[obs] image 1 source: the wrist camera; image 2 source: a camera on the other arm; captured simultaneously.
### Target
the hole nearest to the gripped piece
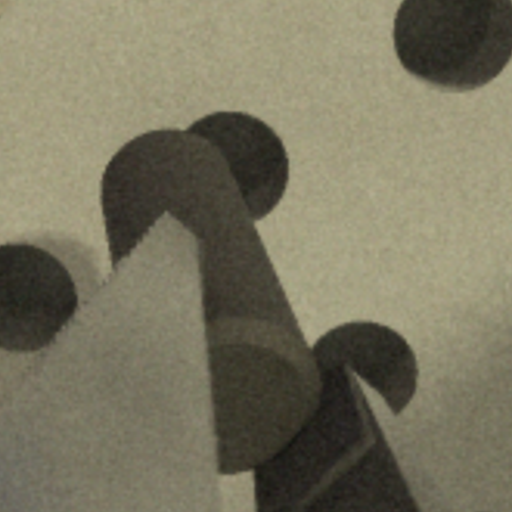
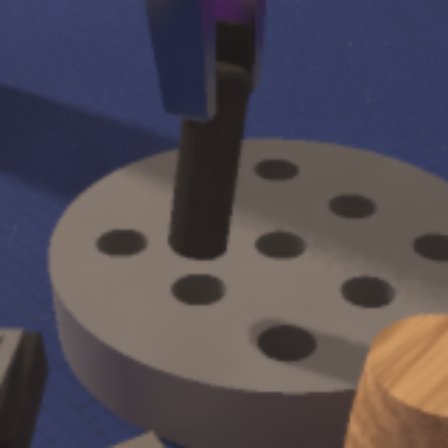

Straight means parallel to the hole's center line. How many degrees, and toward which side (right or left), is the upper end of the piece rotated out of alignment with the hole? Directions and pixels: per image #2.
8° to the right

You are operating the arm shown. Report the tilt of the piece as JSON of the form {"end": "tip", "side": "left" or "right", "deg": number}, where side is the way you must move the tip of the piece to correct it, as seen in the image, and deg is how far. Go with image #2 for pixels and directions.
{"end": "tip", "side": "right", "deg": 8}

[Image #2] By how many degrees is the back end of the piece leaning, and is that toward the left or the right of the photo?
8°, toward the right.

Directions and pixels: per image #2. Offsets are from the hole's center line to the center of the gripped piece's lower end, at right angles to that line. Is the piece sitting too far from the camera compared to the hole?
No

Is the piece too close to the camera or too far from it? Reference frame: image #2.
Too close

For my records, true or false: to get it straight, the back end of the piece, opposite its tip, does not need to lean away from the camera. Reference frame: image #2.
True

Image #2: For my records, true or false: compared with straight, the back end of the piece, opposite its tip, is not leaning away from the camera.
False

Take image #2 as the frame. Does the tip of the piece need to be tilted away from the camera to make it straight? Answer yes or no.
yes
